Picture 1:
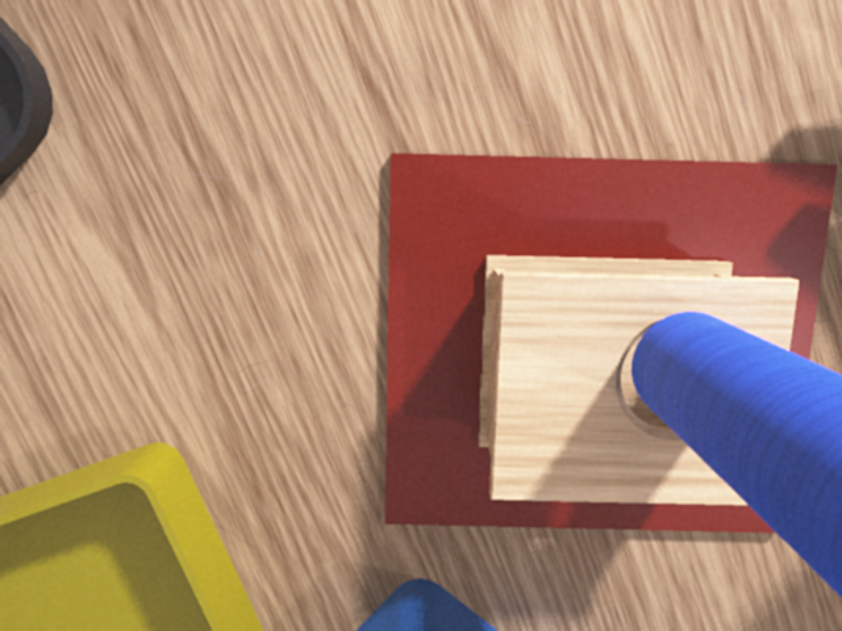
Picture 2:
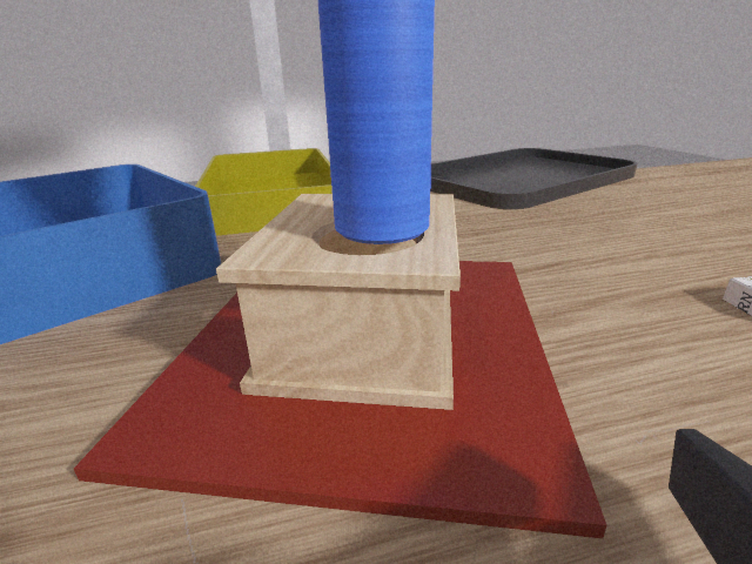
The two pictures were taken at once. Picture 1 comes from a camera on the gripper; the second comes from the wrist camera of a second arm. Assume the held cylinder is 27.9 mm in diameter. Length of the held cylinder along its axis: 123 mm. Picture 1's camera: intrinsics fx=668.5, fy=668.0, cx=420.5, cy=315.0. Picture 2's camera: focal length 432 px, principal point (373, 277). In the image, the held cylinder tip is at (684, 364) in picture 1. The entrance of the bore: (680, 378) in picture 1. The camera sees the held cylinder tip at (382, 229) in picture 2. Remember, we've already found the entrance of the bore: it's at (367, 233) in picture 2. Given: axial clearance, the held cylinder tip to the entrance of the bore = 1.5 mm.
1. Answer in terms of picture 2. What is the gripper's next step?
Shift the held cylinder 4.3 mm left. Then push it straight in.
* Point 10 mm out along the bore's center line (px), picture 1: (696, 390)
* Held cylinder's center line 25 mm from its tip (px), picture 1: (728, 394)
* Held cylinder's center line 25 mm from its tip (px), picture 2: (379, 142)
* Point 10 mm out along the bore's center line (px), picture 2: (366, 201)
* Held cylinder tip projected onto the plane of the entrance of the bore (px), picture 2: (382, 234)
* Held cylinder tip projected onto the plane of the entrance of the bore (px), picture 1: (681, 362)
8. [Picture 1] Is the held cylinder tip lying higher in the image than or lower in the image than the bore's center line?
Higher
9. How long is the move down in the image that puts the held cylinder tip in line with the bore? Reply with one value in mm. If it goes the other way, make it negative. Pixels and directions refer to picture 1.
4.3
